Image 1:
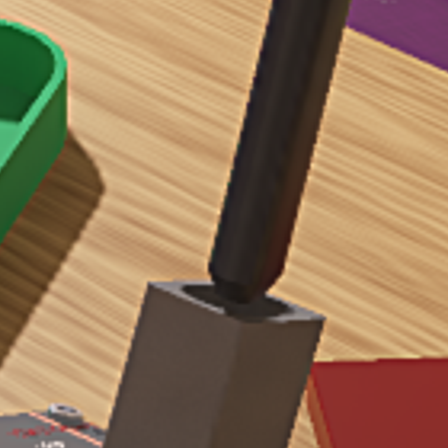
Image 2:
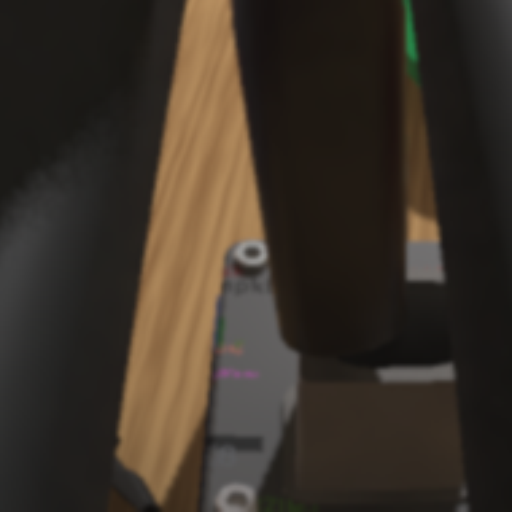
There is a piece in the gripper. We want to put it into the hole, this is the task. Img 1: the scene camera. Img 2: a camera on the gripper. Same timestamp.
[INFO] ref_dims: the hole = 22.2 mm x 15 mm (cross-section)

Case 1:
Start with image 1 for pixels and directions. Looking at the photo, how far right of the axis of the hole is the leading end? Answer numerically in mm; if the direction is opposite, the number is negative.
0

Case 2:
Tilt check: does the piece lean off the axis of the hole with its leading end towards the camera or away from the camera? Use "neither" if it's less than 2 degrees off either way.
Away

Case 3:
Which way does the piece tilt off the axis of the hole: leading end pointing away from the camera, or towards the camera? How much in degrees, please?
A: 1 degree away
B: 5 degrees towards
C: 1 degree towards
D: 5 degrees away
D

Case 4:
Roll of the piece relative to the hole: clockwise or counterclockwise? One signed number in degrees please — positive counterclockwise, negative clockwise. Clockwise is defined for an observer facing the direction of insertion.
9

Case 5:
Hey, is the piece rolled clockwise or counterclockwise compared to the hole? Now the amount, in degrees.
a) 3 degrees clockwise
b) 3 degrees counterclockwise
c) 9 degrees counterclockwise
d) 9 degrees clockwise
c

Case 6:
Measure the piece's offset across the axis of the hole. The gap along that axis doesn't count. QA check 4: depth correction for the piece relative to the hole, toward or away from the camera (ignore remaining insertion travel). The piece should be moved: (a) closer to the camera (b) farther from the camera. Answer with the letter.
b

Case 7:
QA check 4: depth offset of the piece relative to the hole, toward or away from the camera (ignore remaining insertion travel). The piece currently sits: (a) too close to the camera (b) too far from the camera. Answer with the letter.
a

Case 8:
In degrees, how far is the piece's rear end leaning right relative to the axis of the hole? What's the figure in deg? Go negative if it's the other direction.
-2

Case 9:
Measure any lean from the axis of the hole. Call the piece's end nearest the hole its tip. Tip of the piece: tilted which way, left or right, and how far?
2° to the right
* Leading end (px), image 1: (239, 295)
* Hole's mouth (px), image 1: (238, 300)
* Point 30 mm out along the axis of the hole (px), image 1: (291, 117)
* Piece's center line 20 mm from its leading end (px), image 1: (269, 172)
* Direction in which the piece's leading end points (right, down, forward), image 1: [-0.24, 0.93, 0.28]
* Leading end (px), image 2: (344, 338)
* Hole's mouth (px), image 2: (398, 322)
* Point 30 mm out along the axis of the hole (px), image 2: (421, 177)
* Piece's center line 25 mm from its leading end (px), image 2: (335, 220)
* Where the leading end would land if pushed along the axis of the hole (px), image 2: (343, 347)
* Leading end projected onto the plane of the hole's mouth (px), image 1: (235, 310)

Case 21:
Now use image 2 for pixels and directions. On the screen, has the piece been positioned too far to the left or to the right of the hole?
It has been positioned too far to the left.
